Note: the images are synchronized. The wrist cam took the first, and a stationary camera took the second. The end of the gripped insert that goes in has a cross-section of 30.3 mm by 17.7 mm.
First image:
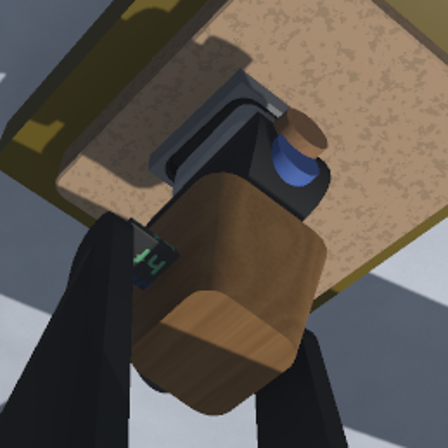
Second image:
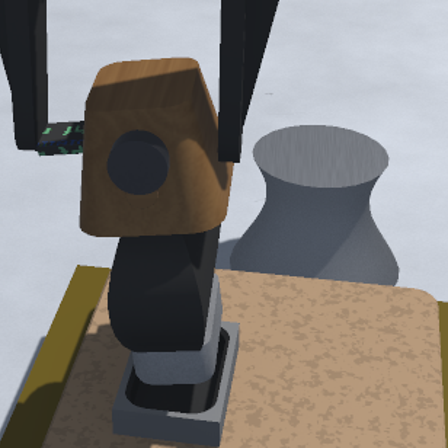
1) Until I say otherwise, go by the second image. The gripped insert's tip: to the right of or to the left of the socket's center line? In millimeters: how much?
0 mm
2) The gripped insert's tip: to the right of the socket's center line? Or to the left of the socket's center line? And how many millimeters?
0 mm
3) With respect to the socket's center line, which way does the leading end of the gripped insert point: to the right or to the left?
Right
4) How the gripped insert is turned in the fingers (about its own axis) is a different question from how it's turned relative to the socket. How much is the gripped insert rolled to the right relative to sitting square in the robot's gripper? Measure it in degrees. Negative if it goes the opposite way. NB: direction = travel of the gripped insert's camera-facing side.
0.0
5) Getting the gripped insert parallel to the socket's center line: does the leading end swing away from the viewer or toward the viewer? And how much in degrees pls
0.8° away
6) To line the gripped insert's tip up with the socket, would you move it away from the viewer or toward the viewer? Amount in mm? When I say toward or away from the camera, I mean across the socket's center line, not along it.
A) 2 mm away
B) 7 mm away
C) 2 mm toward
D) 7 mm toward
C
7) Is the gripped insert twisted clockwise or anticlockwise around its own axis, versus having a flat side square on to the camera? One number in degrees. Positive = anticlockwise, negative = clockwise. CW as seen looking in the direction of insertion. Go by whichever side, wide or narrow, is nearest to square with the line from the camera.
-11.2
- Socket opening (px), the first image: (227, 153)
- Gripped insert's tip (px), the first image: (234, 156)
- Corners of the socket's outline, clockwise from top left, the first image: (161, 170), (242, 94), (296, 136), (214, 206)
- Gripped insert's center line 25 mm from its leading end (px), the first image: (227, 215)
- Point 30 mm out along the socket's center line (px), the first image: (230, 233)
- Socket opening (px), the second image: (179, 363)
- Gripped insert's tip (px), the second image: (181, 344)
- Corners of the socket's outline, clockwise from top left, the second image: (151, 319), (227, 327), (209, 413), (125, 402)
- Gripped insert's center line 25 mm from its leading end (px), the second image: (167, 250)
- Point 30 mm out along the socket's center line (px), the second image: (179, 251)
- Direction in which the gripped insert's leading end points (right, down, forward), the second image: [0.14, 0.90, 0.40]
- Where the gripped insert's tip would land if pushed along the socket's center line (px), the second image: (181, 357)
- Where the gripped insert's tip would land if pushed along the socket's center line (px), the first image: (234, 147)
